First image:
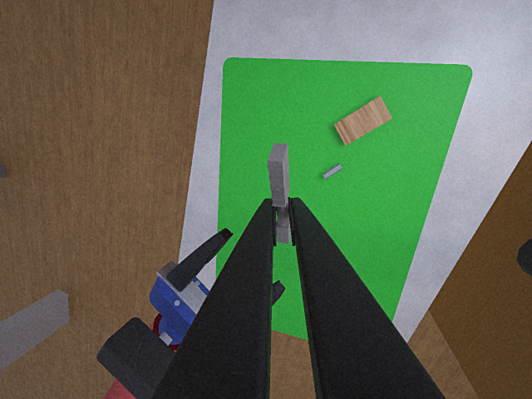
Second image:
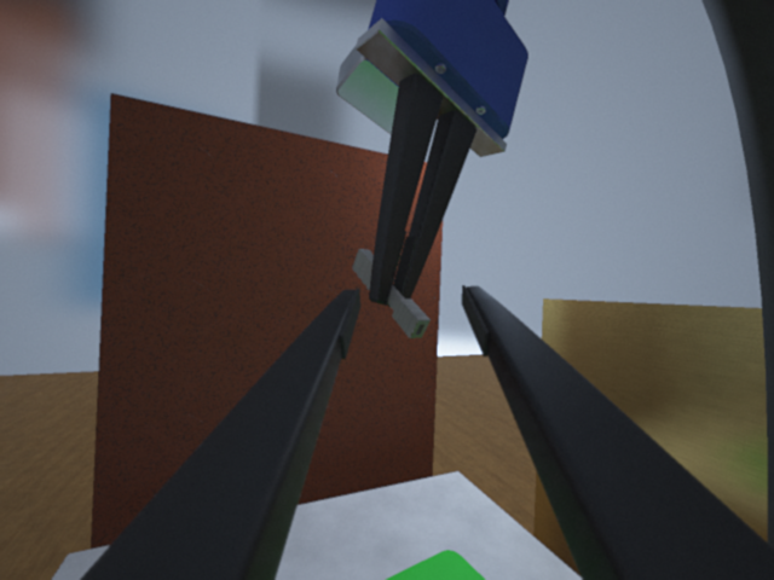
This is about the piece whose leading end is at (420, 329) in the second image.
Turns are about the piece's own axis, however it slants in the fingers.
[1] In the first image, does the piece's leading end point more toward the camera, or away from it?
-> away
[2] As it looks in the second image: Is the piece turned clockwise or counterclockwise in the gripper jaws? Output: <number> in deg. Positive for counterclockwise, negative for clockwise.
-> 12
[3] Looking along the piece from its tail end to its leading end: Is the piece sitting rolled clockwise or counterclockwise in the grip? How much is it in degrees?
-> clockwise, 12 degrees
